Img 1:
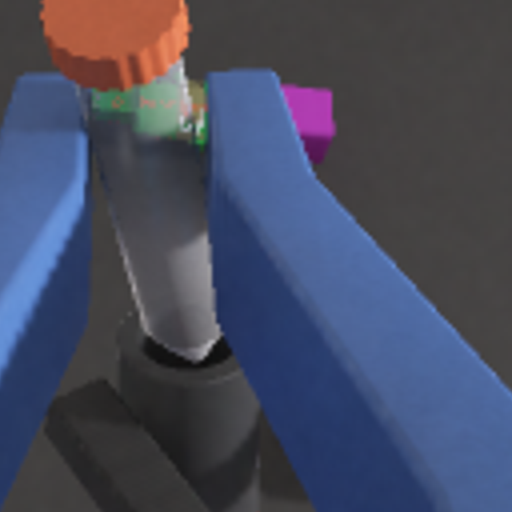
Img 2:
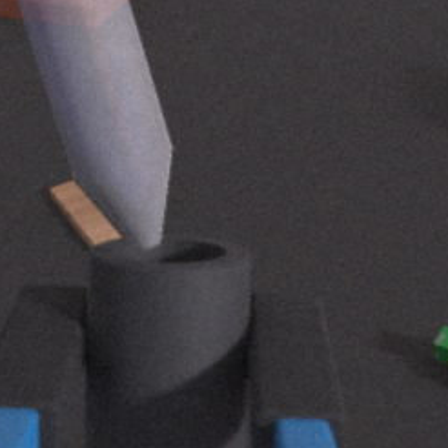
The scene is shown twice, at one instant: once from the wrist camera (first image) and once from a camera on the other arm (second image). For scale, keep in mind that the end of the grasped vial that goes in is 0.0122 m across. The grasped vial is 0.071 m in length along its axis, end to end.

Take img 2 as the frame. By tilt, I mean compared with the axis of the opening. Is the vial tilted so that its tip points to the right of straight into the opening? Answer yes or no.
yes
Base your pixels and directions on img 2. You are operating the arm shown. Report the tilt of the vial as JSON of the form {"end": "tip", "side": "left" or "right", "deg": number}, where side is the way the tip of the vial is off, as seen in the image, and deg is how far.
{"end": "tip", "side": "right", "deg": 17}
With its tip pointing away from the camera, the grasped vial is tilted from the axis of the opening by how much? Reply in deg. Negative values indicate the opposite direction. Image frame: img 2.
11
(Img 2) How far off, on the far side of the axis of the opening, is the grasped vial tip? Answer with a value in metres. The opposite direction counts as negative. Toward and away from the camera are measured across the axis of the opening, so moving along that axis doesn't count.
-0.0051
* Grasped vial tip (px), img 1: (195, 352)
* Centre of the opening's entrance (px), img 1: (189, 336)
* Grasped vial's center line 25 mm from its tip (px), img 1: (171, 251)
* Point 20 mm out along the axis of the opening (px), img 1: (188, 221)
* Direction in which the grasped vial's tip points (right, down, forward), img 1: [0.12, 0.63, 0.77]
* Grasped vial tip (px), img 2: (148, 243)
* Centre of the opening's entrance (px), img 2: (170, 250)
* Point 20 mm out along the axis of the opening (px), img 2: (174, 94)
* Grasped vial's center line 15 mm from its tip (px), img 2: (113, 130)
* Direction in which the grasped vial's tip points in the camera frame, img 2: [0.26, 0.94, 0.22]
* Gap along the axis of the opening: 0.0019 m
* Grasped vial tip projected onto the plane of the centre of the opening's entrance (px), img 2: (148, 258)
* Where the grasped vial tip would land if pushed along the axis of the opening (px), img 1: (195, 362)
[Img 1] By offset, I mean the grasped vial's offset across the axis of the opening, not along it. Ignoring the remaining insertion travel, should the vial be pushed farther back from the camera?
Yes.
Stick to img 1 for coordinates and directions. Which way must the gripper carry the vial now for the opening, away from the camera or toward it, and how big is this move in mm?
Away from the camera, 5.7 mm.
